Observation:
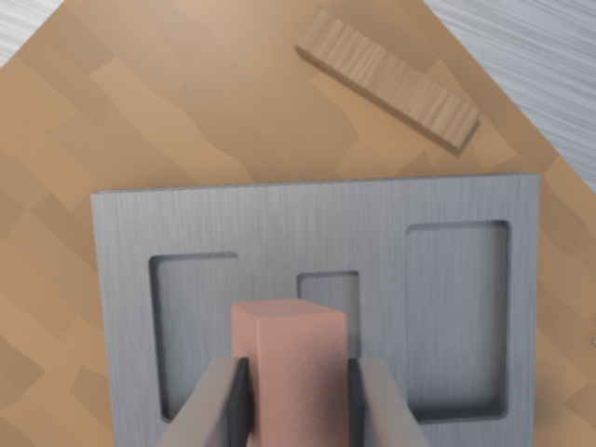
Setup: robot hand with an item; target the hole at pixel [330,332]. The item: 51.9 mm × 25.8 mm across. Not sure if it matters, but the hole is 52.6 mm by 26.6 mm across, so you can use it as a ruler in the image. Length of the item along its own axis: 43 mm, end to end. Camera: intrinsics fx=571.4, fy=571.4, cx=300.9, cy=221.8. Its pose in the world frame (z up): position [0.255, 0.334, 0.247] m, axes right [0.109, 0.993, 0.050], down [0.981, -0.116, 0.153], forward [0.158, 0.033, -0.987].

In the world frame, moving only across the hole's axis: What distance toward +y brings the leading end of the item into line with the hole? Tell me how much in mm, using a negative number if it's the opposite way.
25.1
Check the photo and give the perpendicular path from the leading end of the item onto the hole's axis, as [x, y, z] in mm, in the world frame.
[3.0, 25.1, 0.0]
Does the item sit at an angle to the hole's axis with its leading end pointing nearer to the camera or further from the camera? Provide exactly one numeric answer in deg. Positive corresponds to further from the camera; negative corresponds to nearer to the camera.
9
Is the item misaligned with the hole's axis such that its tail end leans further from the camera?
no
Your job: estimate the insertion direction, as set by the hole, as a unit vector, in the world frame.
[0.00, 0.00, -1.00]
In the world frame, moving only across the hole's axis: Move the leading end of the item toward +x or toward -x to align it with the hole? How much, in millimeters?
3.0 mm +x
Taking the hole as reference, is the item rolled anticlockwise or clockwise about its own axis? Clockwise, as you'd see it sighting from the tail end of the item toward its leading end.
clockwise
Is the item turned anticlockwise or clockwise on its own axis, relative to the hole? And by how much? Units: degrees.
2° clockwise
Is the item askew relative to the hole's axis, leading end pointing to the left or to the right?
left
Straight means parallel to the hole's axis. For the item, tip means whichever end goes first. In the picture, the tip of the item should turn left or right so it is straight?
right
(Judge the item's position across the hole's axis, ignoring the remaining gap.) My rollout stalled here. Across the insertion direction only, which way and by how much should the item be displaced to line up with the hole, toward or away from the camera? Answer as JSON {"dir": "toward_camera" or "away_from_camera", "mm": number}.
{"dir": "away_from_camera", "mm": 3.6}
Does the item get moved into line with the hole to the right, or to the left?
right
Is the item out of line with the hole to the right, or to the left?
left
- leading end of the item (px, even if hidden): [269, 375]
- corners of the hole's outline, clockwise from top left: [296, 273], [359, 270], [362, 388], [301, 392]
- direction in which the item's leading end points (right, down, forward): [-0.28, 0.04, 0.96]
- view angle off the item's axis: 18°
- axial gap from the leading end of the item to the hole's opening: 42.8 mm
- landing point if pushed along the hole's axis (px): [270, 332]
